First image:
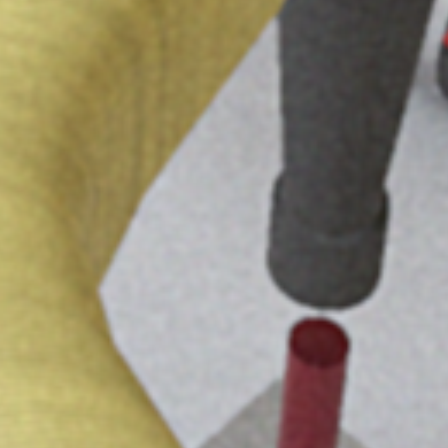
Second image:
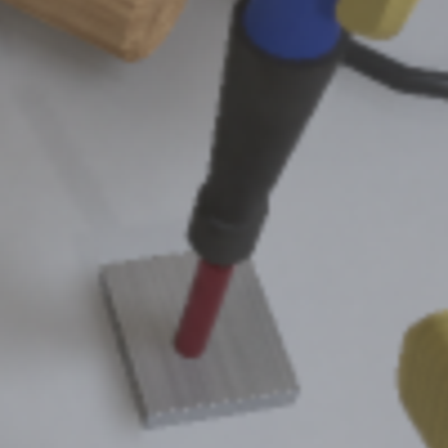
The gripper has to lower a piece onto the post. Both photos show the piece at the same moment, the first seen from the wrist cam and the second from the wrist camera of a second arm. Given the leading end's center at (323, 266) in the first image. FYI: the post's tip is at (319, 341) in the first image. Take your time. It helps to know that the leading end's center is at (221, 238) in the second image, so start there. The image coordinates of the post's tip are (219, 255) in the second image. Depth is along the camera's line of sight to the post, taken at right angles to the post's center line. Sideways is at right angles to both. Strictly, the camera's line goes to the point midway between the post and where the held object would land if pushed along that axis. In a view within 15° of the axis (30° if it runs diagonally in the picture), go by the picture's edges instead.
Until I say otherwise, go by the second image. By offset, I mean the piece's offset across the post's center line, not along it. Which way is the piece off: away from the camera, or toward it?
toward

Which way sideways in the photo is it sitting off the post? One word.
left

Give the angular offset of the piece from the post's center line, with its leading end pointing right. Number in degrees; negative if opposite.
0
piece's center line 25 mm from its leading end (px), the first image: (346, 68)
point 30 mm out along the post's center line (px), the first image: (346, 109)
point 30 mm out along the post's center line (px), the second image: (261, 129)
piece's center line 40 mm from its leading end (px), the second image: (283, 50)
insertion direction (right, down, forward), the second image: [-0.02, 0.51, 0.86]
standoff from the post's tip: 7.4 mm
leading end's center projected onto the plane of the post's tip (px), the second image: (212, 265)
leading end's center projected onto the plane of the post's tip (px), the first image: (317, 319)
